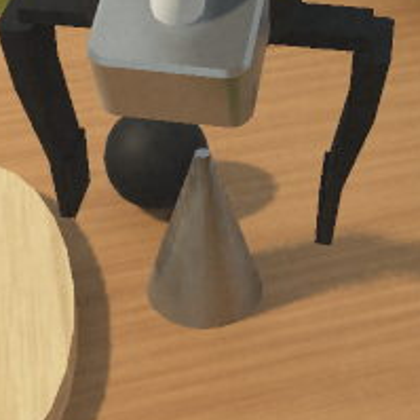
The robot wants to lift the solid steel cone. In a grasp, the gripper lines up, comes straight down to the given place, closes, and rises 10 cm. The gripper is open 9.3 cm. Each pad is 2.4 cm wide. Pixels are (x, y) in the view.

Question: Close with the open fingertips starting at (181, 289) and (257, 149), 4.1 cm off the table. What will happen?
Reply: It's held firmly, and lifts cleanly.
